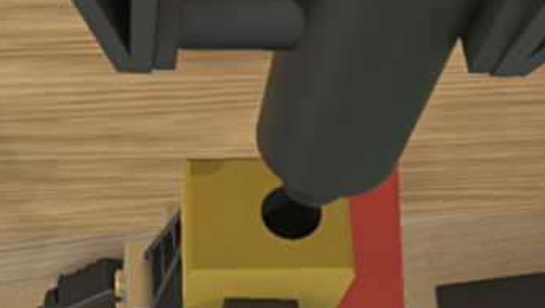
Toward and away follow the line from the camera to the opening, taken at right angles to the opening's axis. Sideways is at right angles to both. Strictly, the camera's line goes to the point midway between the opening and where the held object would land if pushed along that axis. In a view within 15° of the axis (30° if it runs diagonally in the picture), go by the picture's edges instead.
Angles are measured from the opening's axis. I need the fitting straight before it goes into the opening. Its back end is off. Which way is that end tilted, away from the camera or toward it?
Away from the camera.
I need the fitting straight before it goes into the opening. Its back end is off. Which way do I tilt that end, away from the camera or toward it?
Toward the camera.
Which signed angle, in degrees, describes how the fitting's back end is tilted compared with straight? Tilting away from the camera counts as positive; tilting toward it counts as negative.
+8°
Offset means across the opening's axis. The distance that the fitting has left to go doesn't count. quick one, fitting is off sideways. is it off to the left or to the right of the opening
to the right
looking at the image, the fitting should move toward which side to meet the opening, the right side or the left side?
the left side
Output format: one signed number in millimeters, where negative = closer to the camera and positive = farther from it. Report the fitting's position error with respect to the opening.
-3
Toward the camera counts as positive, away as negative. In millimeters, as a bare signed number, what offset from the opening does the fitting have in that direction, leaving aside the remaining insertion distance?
3
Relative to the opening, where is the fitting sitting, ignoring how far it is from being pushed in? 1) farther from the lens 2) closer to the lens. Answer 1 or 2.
2
